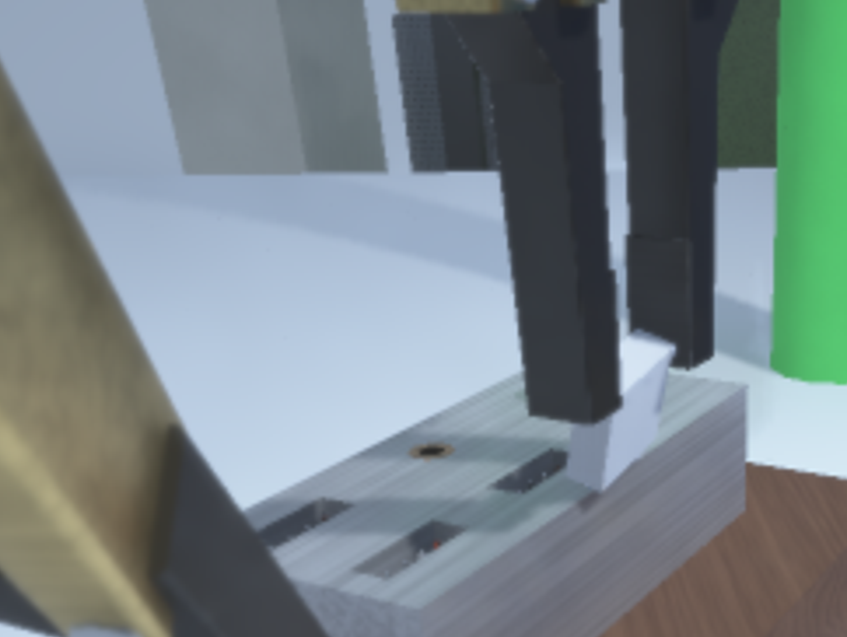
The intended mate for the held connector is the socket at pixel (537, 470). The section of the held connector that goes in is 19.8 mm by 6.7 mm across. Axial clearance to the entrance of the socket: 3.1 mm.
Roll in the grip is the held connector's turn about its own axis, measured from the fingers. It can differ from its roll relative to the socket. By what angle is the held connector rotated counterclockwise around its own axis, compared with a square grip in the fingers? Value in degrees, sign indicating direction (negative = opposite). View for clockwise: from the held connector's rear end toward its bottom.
4

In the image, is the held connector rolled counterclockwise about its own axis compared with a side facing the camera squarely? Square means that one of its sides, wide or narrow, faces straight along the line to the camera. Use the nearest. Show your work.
Across its bottom, its midline runs from [594, 450] to [629, 466]
Square to the camera, that would run from [592, 454] to [631, 461]
So it's rolled about 24° clockwise
=> no

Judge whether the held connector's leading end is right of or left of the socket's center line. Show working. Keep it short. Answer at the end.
Bottom at [612, 458], socket at [537, 470]
Gap along the axis ≈ 3.1 mm
Pushed straight in, it lands at [612, 475]
Its miss has a component of 75.0 px right
Scale that way ≈ 5.83 px/mm
Offset = 75.0 / 5.83 = 12.9 mm
=> right

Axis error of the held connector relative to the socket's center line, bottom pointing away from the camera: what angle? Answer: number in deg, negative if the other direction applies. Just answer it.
15

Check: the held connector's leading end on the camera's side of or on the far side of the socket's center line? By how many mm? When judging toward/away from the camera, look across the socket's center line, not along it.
camera's side, 4.2 mm
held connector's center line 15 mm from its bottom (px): [624, 378]
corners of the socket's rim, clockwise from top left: [486, 487], [550, 448], [585, 454], [522, 494]
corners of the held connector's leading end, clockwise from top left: [565, 478], [622, 424], [655, 439], [601, 494]
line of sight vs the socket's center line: 70 deg
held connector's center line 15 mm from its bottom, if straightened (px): [607, 367]
